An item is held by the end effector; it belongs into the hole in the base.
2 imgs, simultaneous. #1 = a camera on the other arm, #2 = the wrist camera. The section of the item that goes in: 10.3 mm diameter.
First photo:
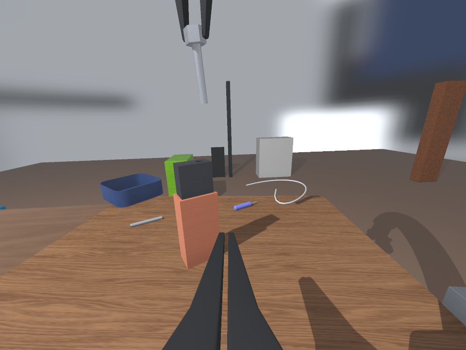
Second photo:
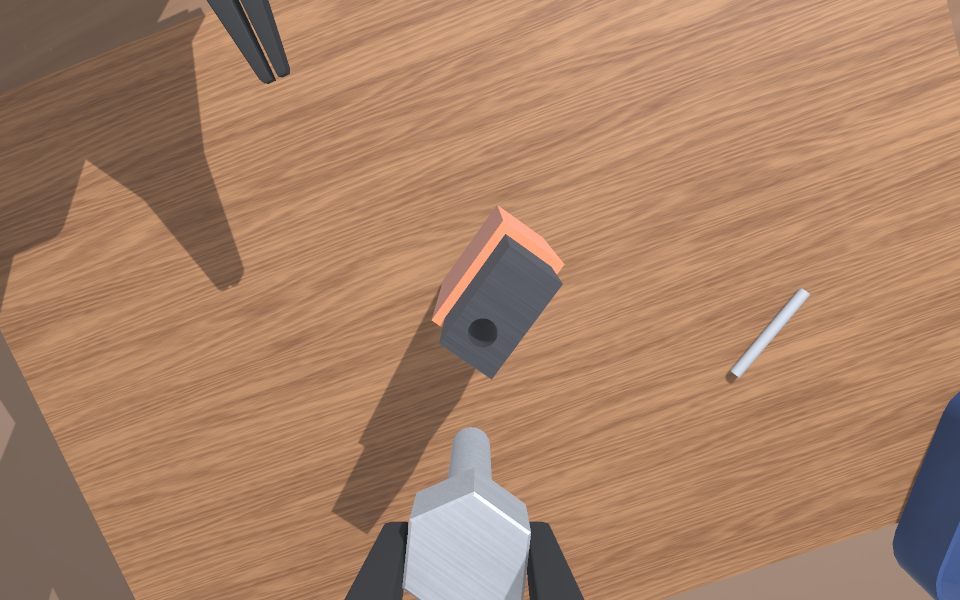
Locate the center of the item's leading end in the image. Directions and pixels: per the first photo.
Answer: [203, 103]

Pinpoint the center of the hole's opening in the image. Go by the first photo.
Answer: [199, 161]

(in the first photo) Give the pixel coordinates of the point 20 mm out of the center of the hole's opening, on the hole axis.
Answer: [198, 146]

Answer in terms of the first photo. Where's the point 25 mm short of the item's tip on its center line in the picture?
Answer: [200, 81]

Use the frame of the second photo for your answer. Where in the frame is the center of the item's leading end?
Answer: [471, 445]

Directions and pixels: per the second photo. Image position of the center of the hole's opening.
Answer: [482, 332]

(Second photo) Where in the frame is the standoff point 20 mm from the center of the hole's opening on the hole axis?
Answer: [483, 346]

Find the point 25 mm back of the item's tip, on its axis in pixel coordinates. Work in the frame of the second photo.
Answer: [470, 472]

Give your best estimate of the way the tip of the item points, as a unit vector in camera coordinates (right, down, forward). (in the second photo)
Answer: [0.00, -0.06, 1.00]

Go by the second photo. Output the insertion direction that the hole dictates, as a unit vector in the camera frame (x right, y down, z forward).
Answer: [0.00, -0.19, 0.98]

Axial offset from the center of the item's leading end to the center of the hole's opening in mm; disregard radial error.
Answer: 71.3 mm

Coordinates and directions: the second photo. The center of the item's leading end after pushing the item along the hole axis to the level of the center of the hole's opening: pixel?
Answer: [473, 371]

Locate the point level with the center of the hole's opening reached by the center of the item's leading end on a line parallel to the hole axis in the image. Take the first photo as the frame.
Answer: [207, 159]

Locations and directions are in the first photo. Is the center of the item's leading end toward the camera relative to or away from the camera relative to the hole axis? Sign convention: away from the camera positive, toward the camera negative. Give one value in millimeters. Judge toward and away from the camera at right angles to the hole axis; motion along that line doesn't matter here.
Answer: 10.4

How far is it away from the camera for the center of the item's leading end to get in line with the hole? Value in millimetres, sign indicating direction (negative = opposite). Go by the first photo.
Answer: -10.4

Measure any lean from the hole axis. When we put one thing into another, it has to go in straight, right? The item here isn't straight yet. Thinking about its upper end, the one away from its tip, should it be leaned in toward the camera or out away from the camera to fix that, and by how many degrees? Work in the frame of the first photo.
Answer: Out away from the camera, 6.6 degrees.

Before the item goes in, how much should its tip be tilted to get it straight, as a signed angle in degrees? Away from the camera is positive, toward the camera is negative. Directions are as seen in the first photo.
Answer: -6.6°

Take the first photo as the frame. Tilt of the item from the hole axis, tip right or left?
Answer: right

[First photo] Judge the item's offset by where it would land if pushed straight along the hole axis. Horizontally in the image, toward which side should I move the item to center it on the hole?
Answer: The left.

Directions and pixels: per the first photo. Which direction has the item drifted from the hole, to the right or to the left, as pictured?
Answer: It has drifted to the right.

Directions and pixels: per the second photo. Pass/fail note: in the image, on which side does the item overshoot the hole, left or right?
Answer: Left

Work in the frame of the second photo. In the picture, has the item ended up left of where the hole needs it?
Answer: Yes
